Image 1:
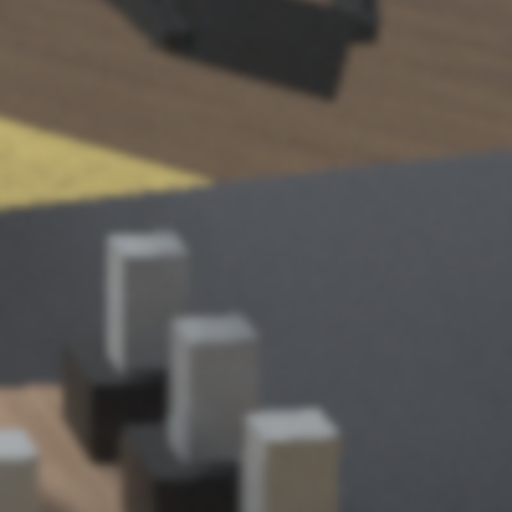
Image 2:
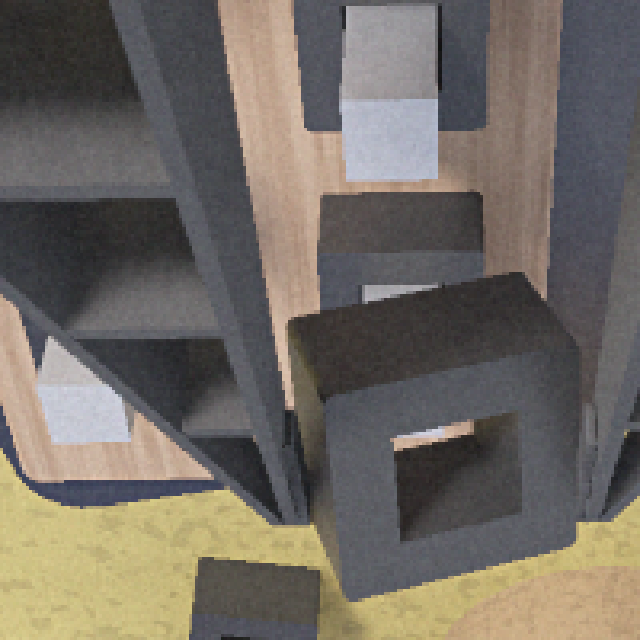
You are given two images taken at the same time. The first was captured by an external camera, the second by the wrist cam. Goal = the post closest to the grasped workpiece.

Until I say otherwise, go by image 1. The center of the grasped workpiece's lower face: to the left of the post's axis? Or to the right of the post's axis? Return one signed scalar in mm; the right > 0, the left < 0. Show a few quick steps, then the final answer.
Leading end at (241, 76), post at (215, 328)
Gap along the axis ≈ 46.2 mm
Pushed straight on, it lands at (234, 331)
Its miss has a component of 19.2 px to the right
Scale that way ≈ 5.69 px/mm
Offset = 19.2 / 5.69 = 3.4 mm
Final answer: 3.4
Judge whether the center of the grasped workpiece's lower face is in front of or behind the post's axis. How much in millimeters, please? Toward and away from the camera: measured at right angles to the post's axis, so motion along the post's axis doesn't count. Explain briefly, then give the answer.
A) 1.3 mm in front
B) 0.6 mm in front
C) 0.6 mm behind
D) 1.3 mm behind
Image 1: leading end at (241, 76), post at (215, 328)
Image 2: leading end at (413, 396), post at (391, 141)
Let g be the gap along the axis, d the offset away from image 1's camera, and s the offset to the right in image 1
s ≈ 3.4 mm
In image 1 it looks 43.4 mm out along the axis: 0.95 g + 0.32 d = 43.4
In image 2 it looks 27.9 mm out along the axis: 0.57 g - 0.8 d + 0.17 s = 27.9
Solving: g = 46.1 mm, d = -1.3 mm
Final answer: A
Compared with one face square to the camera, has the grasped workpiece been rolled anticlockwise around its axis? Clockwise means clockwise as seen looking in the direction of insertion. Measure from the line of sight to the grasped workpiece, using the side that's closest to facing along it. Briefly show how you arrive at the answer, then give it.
Across its leading end, its midline runs from (168, 55) to (312, 97)
Square to the camera, that would run from (165, 54) to (316, 98)
So it's rolled about 17° anticlockwise
Final answer: yes
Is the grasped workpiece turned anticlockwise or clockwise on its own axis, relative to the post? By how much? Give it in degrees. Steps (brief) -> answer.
Across its leading end, its midline runs from (168, 55) to (312, 97)
Matched to the post, that would run from (168, 55) to (312, 97)
So it's rolled about 0°
Final answer: 0 deg
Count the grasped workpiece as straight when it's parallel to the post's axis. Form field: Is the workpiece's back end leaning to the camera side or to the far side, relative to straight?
The back end leans 15° to the far side.
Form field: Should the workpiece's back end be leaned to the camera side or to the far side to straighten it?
The back end should be leaned 15° to the camera side.
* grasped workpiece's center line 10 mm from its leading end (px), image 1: (257, 21)
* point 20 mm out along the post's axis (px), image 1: (218, 219)
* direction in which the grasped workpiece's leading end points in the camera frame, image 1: [-0.28, 0.96, -0.06]
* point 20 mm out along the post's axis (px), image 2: (389, 236)
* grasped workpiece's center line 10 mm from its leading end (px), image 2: (441, 445)
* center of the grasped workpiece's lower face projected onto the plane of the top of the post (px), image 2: (413, 153)
